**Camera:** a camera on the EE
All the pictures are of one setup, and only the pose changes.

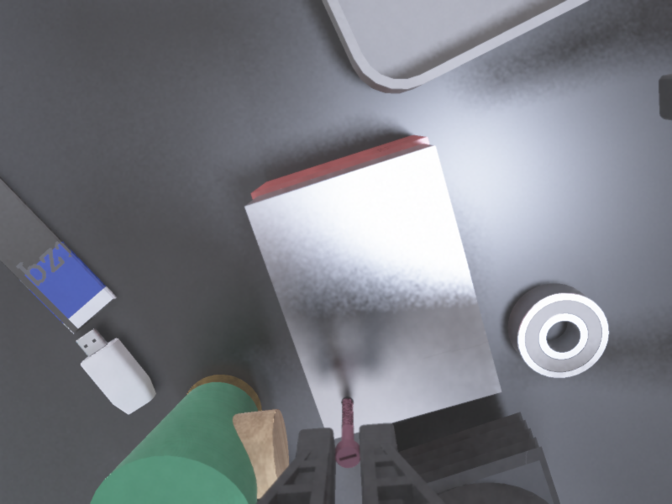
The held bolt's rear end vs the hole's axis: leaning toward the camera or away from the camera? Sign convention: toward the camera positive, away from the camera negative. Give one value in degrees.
0
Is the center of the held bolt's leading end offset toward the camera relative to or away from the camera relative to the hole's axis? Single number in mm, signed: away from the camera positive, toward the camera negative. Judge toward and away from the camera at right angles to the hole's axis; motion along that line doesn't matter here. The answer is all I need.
0.0
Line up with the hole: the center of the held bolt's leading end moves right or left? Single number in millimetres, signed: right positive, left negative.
0.0
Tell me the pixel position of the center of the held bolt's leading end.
(347, 403)

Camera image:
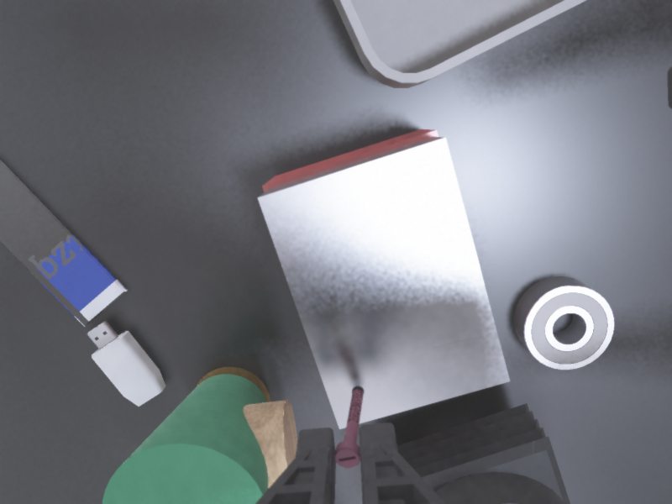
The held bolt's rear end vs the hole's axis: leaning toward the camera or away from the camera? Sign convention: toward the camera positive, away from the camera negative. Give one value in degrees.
-7
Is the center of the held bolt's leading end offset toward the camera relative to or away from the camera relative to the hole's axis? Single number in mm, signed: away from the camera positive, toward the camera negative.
-0.9
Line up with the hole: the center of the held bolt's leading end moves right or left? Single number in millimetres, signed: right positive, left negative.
0.1
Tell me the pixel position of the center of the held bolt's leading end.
(357, 394)

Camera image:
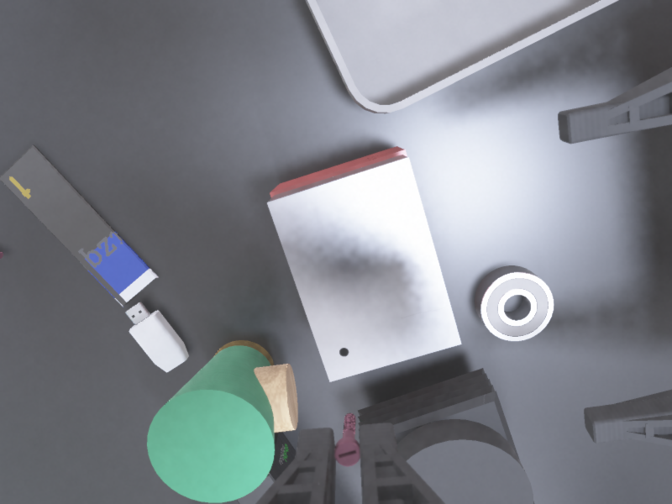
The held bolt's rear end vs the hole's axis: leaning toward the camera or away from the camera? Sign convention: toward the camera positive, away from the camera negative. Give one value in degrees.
12
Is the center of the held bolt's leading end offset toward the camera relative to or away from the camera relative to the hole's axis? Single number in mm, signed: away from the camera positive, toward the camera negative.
-1.2
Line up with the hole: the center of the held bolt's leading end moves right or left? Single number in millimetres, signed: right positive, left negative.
-1.7
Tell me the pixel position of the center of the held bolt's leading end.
(350, 418)

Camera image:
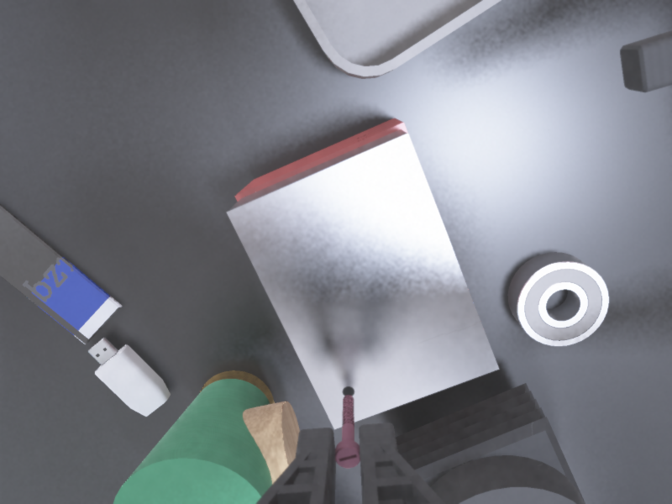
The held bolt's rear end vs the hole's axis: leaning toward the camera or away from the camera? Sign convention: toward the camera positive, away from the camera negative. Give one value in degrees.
0
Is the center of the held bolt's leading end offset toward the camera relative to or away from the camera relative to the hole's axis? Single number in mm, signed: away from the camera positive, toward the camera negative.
0.0
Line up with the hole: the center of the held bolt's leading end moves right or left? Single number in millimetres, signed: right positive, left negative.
0.0
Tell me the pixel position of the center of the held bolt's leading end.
(348, 399)

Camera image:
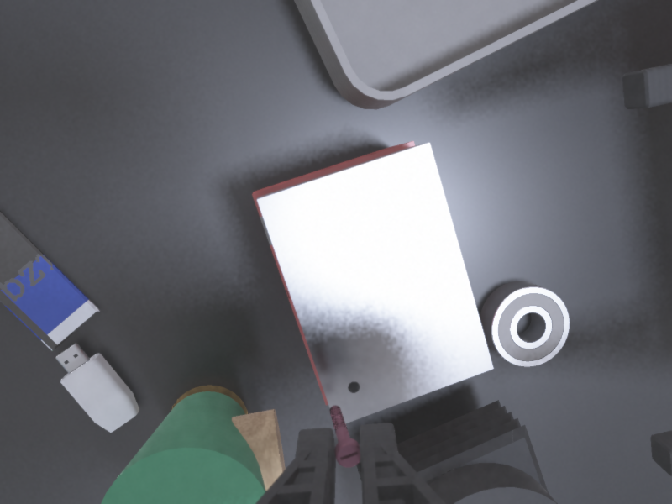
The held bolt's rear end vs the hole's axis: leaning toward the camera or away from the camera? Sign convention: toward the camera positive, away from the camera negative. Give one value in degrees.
0
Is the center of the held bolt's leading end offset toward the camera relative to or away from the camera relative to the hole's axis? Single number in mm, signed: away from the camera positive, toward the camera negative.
1.0
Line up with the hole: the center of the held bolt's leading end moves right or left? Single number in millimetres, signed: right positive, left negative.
6.8
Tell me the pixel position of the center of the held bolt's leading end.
(335, 410)

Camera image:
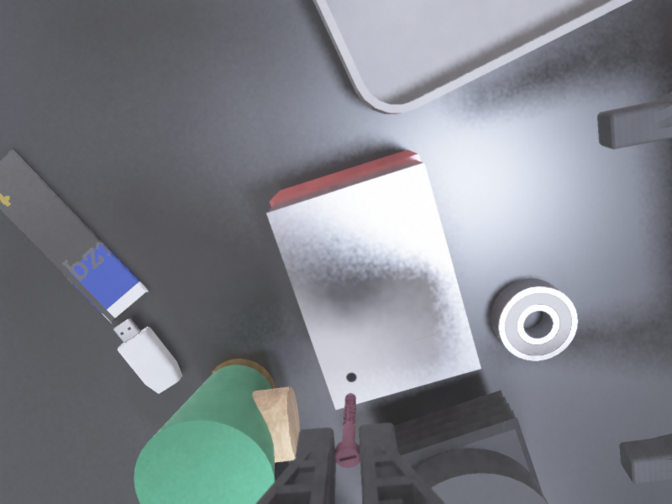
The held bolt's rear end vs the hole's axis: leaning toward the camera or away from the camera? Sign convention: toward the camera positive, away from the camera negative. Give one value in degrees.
-4
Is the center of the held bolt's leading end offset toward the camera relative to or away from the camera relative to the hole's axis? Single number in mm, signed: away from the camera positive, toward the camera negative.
-7.2
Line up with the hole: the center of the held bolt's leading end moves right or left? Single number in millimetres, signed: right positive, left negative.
0.3
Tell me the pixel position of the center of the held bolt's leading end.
(350, 397)

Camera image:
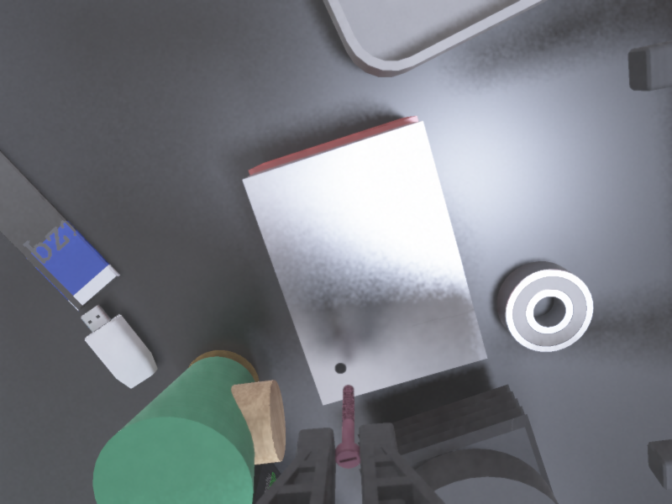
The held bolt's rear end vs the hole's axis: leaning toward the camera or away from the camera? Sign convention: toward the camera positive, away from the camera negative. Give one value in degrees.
-12
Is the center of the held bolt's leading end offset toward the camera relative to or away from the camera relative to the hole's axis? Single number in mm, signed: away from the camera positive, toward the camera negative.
1.4
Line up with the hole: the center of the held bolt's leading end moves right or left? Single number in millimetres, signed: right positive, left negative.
-2.1
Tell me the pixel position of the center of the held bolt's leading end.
(348, 389)
